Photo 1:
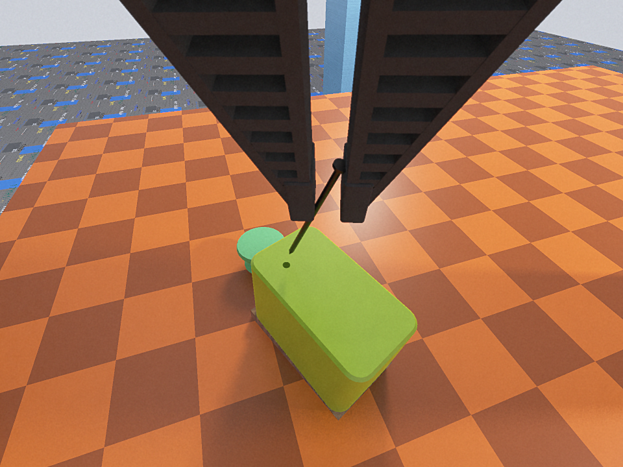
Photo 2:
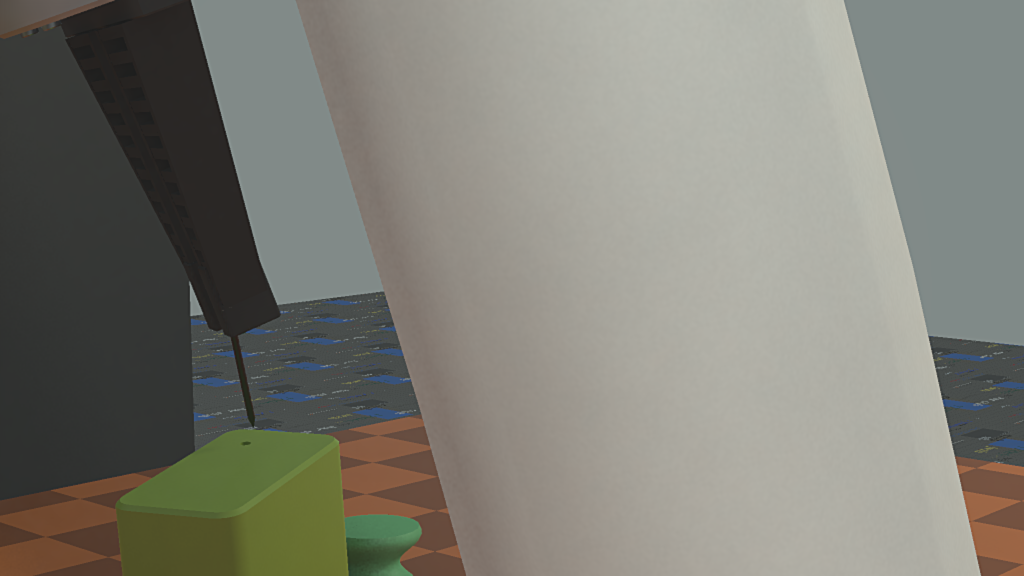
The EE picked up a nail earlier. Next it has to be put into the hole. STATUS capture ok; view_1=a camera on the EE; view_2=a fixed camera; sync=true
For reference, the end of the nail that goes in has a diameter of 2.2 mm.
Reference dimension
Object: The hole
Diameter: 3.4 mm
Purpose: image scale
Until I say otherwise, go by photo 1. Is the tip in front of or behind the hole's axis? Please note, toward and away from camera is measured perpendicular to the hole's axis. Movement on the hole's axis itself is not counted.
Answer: behind
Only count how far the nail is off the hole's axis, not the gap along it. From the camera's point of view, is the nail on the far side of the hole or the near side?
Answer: The far side
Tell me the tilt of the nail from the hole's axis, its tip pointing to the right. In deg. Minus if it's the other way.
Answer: -13
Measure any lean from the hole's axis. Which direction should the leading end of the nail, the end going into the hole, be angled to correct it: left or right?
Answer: right
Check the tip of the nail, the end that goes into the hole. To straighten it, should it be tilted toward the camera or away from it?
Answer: Toward the camera
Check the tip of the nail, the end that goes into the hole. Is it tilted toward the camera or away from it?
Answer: Away from it
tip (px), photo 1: [289, 253]
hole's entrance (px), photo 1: [286, 265]
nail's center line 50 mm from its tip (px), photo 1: [331, 182]
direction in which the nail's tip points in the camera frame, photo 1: [-0.31, 0.48, 0.82]
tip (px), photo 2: [253, 427]
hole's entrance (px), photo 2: [245, 443]
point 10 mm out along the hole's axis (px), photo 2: [242, 411]
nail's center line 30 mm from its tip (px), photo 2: [235, 341]
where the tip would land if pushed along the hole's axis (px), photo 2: [254, 442]
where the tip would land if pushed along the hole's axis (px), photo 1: [289, 260]
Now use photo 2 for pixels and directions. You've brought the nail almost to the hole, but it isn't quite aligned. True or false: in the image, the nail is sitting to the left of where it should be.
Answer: False
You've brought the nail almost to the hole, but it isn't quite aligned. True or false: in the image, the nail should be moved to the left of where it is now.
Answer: True
